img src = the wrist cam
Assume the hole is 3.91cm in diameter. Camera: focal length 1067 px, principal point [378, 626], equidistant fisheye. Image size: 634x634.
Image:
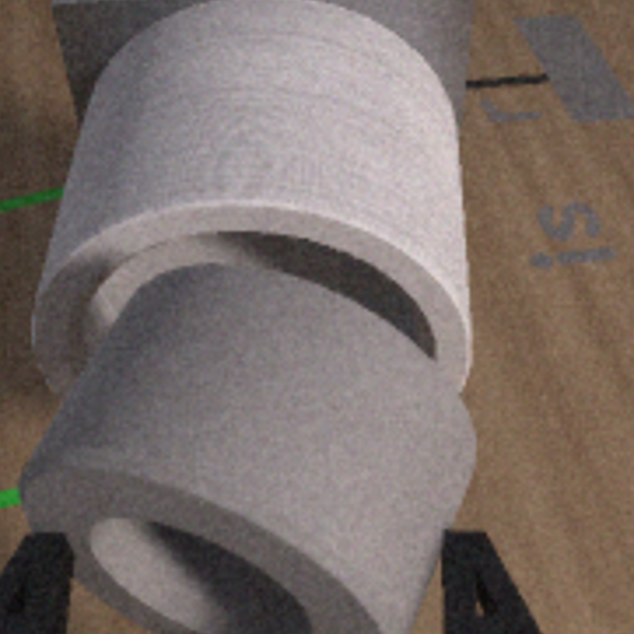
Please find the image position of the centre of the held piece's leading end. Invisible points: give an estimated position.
[292, 403]

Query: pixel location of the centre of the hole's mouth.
[249, 362]

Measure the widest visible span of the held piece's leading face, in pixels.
384

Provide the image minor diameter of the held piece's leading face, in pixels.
206

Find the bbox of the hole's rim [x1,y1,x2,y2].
[82, 245, 419, 453]

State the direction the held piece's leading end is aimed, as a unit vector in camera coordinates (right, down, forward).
[0.35, -0.85, 0.39]

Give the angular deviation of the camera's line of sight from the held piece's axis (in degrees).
58

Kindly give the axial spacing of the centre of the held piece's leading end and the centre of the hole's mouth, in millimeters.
13

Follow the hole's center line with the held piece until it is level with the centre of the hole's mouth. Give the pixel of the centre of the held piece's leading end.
[297, 302]

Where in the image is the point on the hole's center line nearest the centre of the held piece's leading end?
[242, 459]

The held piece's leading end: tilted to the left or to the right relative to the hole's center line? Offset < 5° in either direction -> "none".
Right

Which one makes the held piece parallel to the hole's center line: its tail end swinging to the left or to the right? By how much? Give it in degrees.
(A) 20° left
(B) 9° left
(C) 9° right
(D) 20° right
D

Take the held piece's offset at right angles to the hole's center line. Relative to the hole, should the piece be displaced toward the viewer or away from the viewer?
Away from the viewer

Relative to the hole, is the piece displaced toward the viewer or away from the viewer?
Toward the viewer

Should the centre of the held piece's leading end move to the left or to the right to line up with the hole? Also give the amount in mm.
5 mm left
